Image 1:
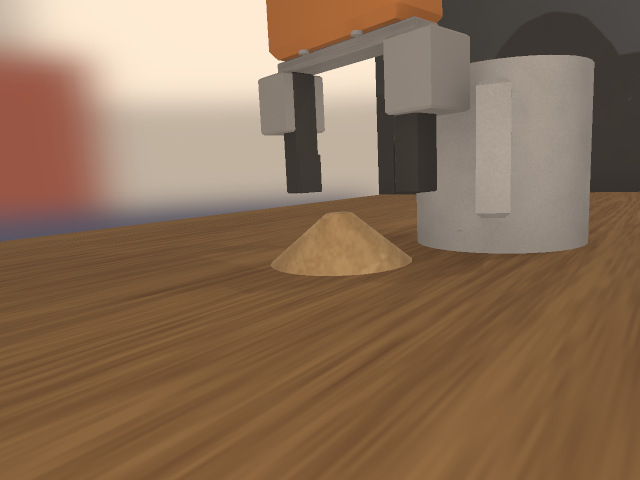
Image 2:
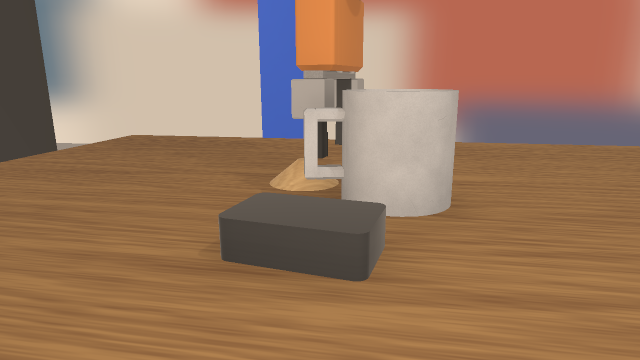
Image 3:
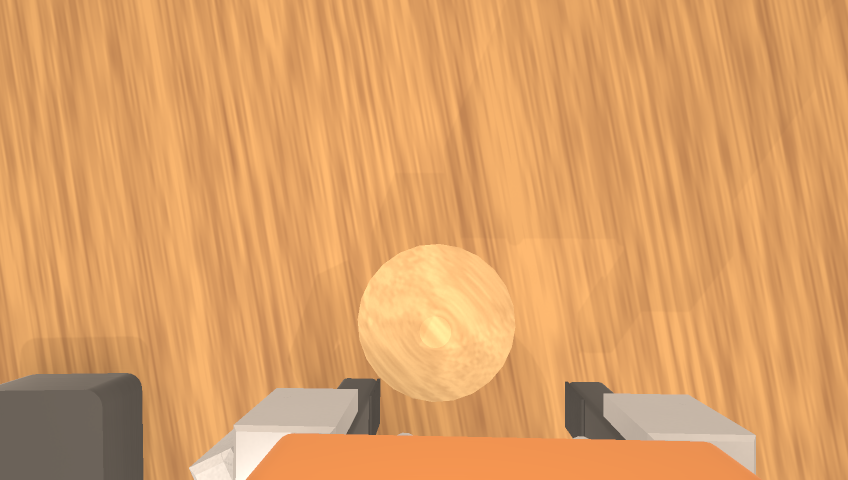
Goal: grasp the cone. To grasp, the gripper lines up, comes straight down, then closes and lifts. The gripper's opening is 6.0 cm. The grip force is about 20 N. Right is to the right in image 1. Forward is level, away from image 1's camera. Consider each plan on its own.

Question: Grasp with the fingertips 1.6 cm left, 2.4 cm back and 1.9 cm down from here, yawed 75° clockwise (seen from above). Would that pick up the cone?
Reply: No

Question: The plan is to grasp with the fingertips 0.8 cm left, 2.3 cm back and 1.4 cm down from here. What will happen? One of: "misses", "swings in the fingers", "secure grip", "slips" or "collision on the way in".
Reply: slips

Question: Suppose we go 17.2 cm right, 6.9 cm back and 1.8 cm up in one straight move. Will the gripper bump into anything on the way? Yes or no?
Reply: Yes

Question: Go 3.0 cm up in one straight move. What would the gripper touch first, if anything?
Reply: Nothing

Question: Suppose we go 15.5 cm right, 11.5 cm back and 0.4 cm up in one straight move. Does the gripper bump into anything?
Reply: Yes
